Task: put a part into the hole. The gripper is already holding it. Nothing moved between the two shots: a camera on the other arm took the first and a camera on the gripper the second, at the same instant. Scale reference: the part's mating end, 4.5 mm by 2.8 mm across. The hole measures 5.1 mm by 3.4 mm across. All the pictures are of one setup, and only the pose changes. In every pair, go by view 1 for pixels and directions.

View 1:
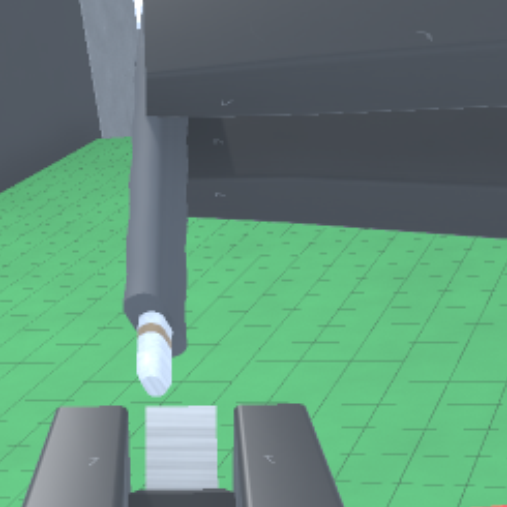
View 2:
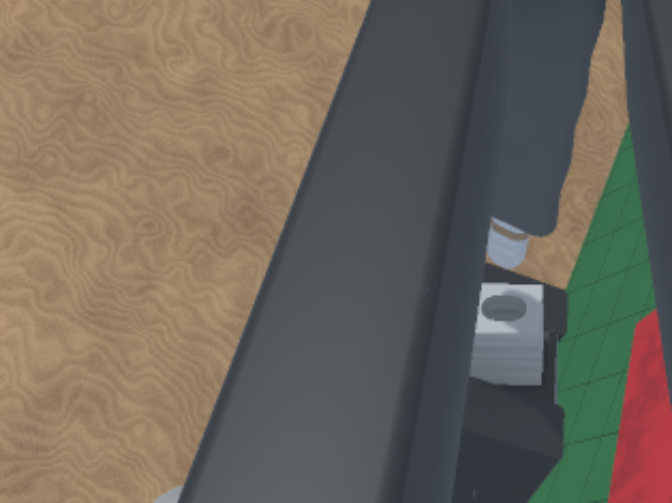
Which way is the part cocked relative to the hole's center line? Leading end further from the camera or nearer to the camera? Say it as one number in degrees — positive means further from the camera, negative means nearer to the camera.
-9.1
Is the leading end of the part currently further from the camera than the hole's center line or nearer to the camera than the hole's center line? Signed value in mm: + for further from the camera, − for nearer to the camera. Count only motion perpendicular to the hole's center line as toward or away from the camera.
0.0
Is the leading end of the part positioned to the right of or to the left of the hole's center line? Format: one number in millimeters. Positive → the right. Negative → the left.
-2.7
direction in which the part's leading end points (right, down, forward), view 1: [-0.01, 0.79, -0.61]

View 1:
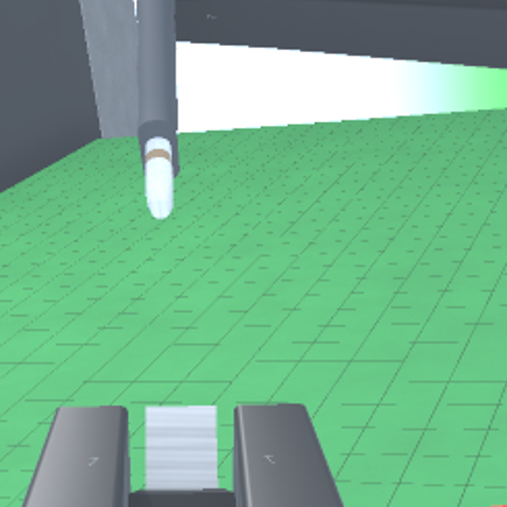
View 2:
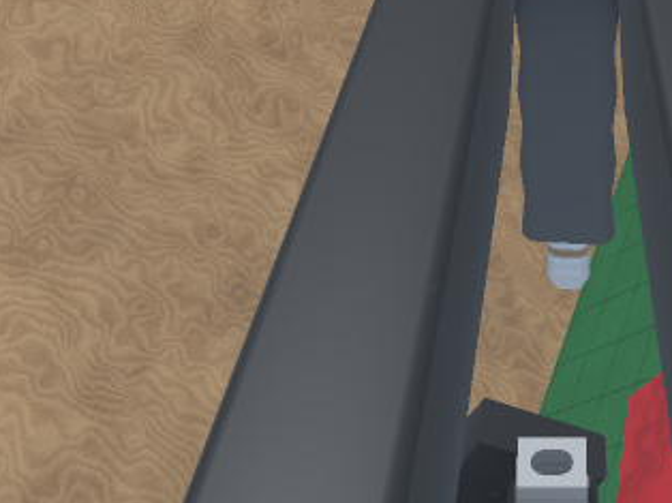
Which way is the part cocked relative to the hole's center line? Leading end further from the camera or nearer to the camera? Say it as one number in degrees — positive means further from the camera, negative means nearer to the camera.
0.1
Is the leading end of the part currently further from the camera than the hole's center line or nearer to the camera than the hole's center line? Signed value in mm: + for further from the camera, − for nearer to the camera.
2.1
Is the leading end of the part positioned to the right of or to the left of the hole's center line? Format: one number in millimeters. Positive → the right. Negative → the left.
-2.1
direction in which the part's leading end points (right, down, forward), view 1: [0.02, 0.88, -0.47]

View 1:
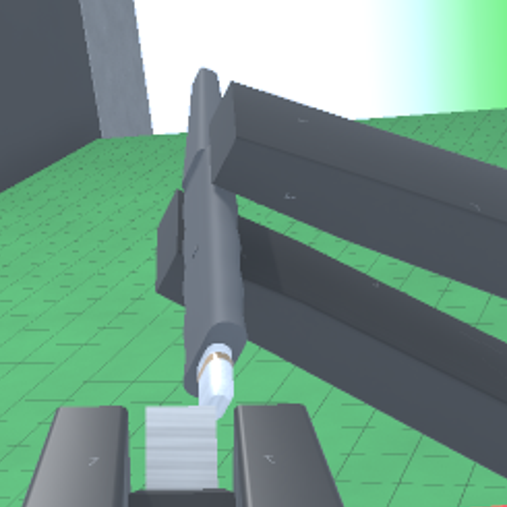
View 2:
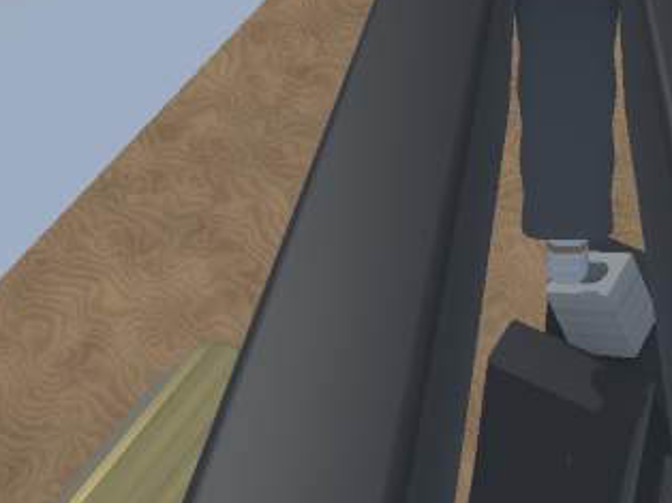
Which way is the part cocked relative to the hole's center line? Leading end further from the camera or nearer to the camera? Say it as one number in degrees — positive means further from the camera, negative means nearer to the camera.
-22.7
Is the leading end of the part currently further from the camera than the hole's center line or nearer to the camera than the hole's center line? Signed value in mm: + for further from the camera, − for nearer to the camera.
0.1
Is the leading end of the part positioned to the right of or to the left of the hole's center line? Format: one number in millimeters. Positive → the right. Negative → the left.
3.5
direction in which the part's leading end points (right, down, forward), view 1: [-0.01, 0.63, -0.78]

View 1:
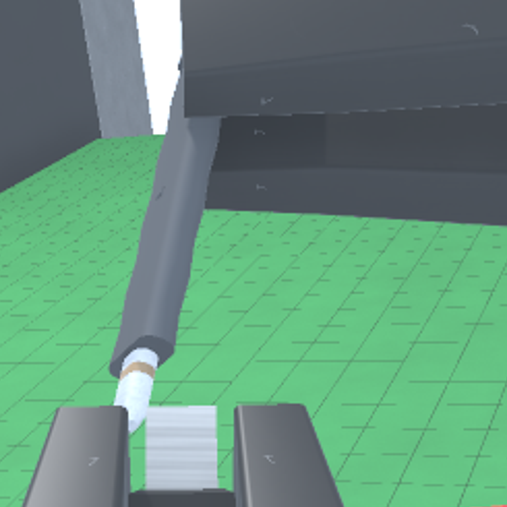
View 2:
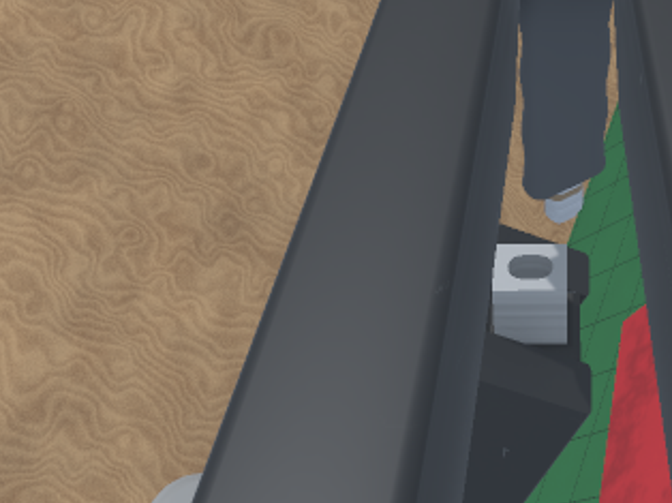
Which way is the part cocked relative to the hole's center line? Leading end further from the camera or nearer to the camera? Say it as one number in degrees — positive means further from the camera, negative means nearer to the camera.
-0.2
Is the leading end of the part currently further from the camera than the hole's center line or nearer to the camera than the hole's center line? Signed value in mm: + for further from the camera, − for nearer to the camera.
3.9
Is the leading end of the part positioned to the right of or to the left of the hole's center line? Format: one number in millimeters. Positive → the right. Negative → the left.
-5.5
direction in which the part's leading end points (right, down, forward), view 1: [-0.17, 0.86, -0.47]
